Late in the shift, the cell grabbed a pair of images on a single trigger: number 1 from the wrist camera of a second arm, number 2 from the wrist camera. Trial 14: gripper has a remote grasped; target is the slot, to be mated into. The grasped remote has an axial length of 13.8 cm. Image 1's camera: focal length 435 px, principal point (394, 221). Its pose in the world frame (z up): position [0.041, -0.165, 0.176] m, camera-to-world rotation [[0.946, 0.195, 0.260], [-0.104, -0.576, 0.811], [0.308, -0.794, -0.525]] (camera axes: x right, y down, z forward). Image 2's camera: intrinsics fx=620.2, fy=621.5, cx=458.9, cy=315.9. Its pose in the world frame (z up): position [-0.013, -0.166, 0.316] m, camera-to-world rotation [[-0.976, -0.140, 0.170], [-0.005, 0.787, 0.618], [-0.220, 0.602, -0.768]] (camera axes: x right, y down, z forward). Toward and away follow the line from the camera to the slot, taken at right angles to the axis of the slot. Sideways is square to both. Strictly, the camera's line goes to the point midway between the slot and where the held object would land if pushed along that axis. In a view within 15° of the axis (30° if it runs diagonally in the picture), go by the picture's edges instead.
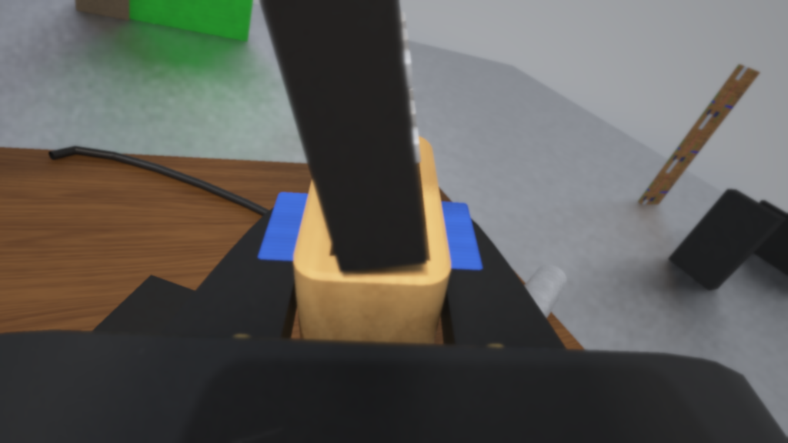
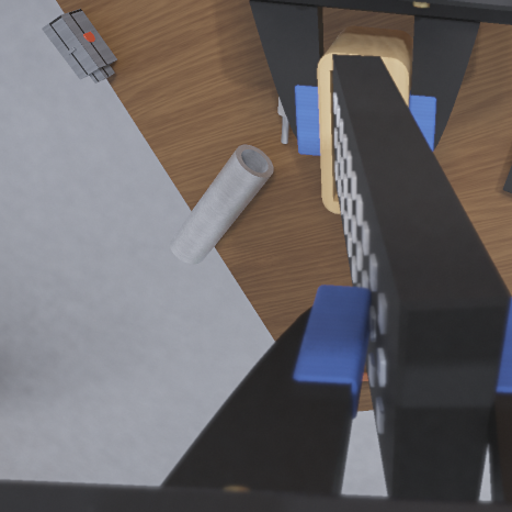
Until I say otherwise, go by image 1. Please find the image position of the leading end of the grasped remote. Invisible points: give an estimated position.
(384, 199)

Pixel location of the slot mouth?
(381, 188)

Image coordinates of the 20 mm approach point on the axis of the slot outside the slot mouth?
(388, 101)

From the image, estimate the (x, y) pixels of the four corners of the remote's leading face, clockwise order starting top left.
(358, 153), (411, 147), (421, 264), (346, 271)

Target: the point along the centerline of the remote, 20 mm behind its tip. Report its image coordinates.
(367, 105)

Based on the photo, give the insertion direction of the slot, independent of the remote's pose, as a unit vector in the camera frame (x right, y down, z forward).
[-0.08, 0.78, 0.62]

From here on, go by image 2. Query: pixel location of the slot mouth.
(359, 142)

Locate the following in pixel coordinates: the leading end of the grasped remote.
(356, 121)

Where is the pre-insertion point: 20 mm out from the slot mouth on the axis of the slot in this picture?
(351, 164)

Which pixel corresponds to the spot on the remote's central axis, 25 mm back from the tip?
(364, 147)

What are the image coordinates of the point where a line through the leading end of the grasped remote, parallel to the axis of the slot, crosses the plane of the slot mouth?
(357, 118)

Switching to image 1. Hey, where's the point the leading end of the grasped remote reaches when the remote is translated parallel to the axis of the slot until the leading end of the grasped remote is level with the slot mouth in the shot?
(383, 210)

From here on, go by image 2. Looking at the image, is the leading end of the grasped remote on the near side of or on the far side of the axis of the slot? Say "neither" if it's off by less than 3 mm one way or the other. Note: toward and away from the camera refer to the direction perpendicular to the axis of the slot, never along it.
near side

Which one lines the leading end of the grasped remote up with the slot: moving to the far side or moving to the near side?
far side

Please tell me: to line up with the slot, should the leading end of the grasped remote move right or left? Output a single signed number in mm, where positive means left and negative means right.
-3.0

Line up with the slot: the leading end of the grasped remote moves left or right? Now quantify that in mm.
right, 3.0 mm

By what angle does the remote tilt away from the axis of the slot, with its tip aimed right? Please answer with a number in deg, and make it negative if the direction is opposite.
-11

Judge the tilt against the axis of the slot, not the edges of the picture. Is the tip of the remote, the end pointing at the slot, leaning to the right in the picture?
No
